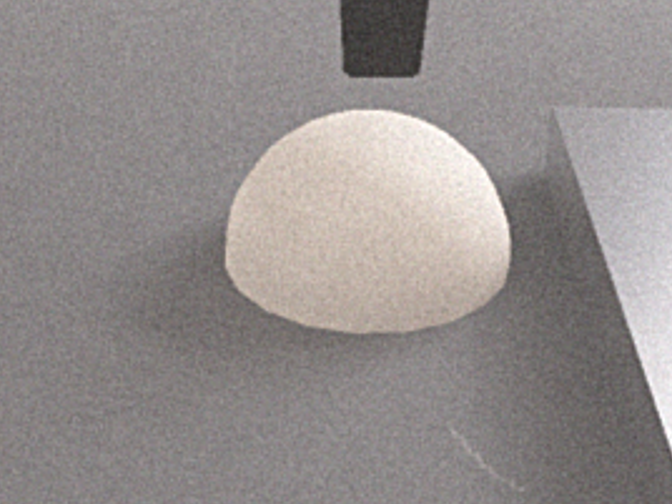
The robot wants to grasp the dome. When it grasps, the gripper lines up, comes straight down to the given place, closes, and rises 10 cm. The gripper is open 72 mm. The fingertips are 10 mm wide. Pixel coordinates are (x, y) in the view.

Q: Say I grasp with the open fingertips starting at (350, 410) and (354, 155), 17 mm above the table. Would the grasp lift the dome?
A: No.
